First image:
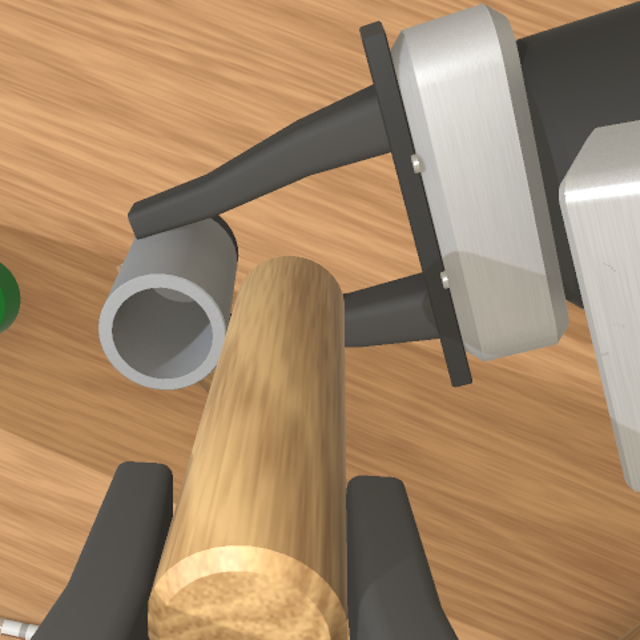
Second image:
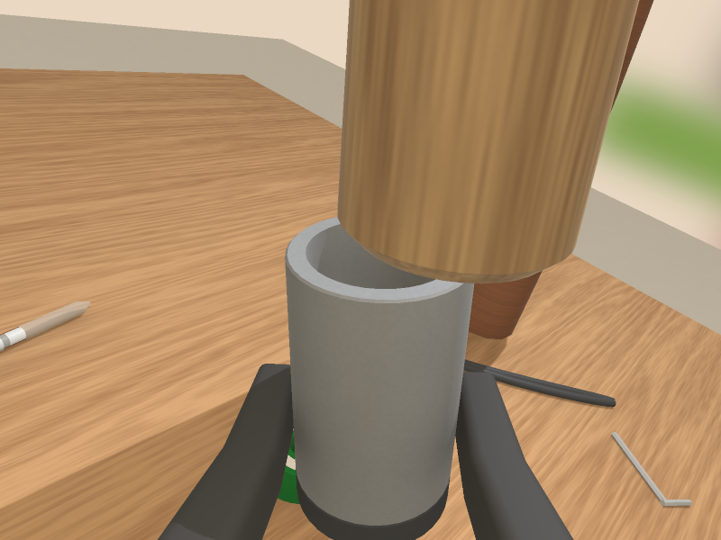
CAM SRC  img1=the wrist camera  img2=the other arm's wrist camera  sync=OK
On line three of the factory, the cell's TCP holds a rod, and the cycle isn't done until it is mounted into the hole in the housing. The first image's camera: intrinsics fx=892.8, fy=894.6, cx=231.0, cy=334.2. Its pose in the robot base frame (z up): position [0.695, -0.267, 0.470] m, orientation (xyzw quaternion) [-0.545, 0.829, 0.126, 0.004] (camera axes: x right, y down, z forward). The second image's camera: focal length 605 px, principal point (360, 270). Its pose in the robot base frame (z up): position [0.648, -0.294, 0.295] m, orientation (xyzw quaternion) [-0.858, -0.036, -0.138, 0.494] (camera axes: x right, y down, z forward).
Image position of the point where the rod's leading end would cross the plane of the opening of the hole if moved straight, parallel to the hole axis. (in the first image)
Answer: (290, 269)
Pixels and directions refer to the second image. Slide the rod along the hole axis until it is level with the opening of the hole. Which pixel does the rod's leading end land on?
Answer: (436, 391)
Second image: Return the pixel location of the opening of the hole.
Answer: (380, 250)
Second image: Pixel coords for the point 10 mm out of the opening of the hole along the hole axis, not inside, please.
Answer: (382, 197)
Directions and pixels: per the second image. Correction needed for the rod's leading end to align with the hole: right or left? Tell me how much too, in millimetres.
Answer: Left, 9.2 mm
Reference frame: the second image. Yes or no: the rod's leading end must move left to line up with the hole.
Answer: Yes
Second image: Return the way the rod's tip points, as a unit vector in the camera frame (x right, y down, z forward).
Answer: [-0.07, 0.89, 0.46]
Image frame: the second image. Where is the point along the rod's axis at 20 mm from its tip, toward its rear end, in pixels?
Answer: (482, 35)
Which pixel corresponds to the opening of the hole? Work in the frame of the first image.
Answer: (162, 334)
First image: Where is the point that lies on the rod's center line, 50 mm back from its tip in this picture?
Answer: (275, 409)
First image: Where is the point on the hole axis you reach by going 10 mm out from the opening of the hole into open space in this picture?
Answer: (157, 352)
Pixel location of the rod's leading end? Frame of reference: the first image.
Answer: (290, 304)
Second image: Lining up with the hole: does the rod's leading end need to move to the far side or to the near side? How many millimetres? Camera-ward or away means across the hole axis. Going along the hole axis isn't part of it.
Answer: Far side, 36.5 mm
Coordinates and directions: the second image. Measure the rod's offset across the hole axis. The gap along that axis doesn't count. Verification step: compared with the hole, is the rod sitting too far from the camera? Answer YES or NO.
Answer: NO
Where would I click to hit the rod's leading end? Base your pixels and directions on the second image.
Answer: (451, 237)
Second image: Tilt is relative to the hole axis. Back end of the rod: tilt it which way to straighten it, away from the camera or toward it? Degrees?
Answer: Toward the camera, 2°
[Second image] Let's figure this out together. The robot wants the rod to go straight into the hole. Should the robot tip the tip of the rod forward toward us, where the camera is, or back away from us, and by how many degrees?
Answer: Back away from us, 2 degrees.
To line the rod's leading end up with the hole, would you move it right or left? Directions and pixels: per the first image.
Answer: Left
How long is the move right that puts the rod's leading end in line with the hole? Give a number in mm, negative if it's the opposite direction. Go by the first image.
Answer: -29.5
